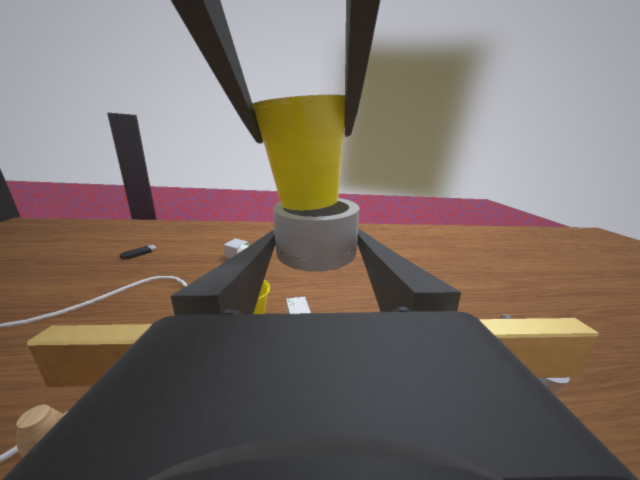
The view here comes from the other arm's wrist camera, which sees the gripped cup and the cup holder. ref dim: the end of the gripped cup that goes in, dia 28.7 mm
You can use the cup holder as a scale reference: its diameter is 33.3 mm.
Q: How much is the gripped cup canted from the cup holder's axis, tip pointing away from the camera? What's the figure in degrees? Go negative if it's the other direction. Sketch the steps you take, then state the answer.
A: If it were straight, the gripped cup would be seen about 76° from end-on
It's seen about 75° from end-on
Its back end leans 76 - 75 = 1° closer to the camera, so its tip points farther from the camera
Answer: 1
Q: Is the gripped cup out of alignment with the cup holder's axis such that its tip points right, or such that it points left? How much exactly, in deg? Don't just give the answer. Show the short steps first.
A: Tip at [309, 201]
30 mm back along its center line: [303, 137]
If it were straight, that would be at [308, 137]
The difference has a component of 4.8 px left
At about 2.19 px/mm, that's 4.8 / 2.19 = 2.2 mm
Its back end leans asin(2.2 / 30) = 4° that way, so its tip points right
Answer: 4° right
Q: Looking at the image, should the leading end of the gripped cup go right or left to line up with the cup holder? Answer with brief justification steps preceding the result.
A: Tip at [309, 201], cup holder at [316, 206]
Gap along the axis ≈ 2.2 mm
Pushed straight in, it lands at [309, 205]
Its miss has a component of 6.4 px left
Scale that way ≈ 1.98 px/mm
Offset = 6.4 / 1.98 = 3.2 mm
Answer: right
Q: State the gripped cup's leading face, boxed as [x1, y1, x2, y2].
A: [281, 194, 337, 210]
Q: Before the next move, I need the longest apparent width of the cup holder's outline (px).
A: 67
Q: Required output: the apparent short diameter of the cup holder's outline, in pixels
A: 18
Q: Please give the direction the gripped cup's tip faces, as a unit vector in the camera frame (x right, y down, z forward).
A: [0.08, 0.91, 0.41]
